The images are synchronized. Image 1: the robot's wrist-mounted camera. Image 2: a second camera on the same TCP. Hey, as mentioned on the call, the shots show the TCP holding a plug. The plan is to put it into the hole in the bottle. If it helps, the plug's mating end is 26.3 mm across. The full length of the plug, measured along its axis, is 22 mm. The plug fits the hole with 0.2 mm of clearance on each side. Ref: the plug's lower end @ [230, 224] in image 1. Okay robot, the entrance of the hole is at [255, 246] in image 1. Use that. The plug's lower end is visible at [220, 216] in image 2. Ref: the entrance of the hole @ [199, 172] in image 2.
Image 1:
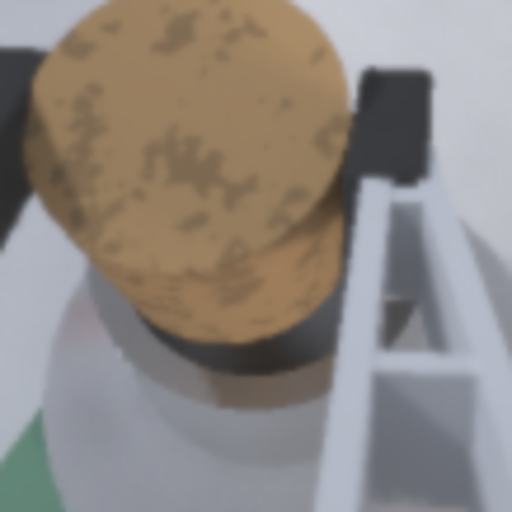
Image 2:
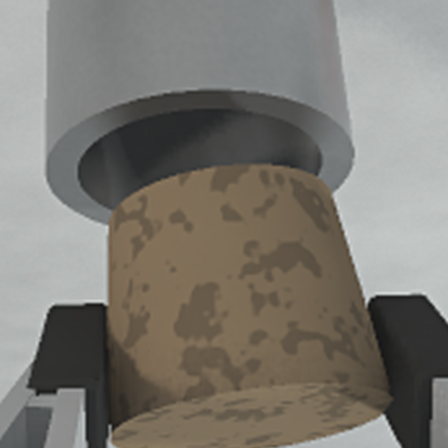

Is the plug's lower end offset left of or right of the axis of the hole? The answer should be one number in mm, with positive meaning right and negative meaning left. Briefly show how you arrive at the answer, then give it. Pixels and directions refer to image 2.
Leading end at [220, 216], hole at [199, 172]
Gap along the axis ≈ 5.4 mm
Pushed straight in, it lands at [217, 171]
Its miss has a component of 17.6 px right
Scale that way ≈ 9.15 px/mm
Offset = 17.6 / 9.15 = 1.9 mm
=> 1.9

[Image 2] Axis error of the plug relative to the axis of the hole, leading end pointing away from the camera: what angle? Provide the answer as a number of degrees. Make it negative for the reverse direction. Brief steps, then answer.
Leading end at [220, 216]
20 mm back along its center line: [247, 399]
If it were straight, that would be at [233, 399]
The difference has a component of 1.7 px away from the camera
At about 2.73 px/mm, that's 1.7 / 2.73 = 0.6 mm
Its rear end leans asin(0.6 / 20) = 2° that way, so its leading end points toward the camera
=> -2

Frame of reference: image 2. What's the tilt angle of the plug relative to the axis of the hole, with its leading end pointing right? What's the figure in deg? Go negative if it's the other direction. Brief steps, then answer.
Leading end at [220, 216]
20 mm back along its center line: [247, 399]
If it were straight, that would be at [233, 399]
The difference has a component of 14.5 px right
At about 10.15 px/mm, that's 14.5 / 10.15 = 1.4 mm
Its rear end leans asin(1.4 / 20) = 4° that way, so its leading end points left
=> -4

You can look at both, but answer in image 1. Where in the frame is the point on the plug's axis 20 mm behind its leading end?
[189, 129]

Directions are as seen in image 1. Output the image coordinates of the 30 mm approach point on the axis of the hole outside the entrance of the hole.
[222, 113]

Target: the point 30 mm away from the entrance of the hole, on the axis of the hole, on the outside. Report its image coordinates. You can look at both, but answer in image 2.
[216, 447]

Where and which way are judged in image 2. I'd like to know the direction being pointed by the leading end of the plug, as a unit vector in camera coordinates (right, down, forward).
[-0.11, -0.90, 0.43]

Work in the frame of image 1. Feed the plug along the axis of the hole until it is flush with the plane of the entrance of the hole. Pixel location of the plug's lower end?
[236, 245]

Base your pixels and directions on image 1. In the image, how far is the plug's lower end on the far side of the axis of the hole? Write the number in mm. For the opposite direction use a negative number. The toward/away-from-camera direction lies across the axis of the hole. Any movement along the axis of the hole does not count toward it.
0.6

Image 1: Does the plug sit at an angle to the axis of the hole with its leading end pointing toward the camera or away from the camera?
toward
